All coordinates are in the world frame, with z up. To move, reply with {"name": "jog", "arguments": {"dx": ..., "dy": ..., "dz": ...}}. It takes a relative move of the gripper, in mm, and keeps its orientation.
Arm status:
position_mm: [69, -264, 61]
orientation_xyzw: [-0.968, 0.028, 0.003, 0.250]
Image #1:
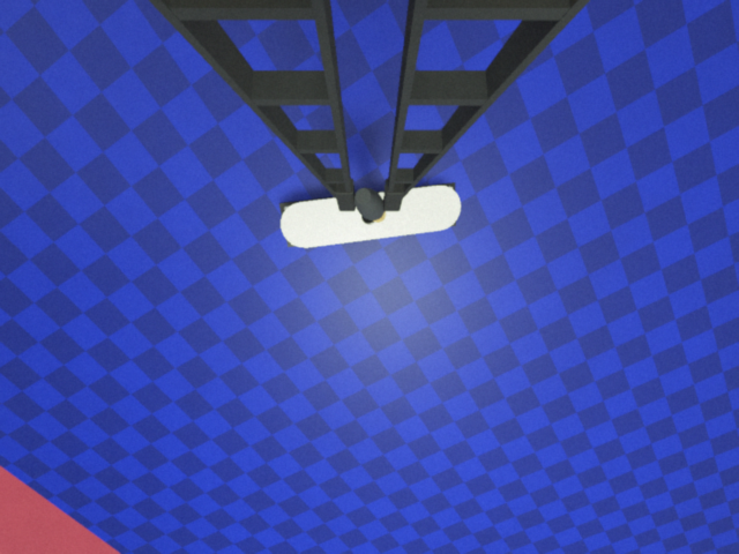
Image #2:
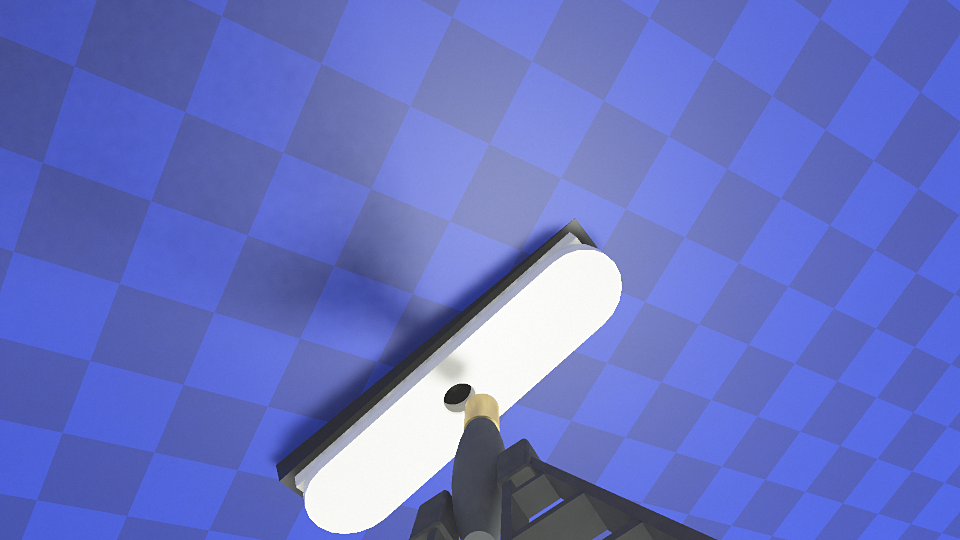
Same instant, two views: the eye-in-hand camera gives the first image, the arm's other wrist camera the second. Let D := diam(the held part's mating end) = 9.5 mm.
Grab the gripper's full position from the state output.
[69, -264, 61]
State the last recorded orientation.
[-0.968, 0.028, 0.003, 0.250]
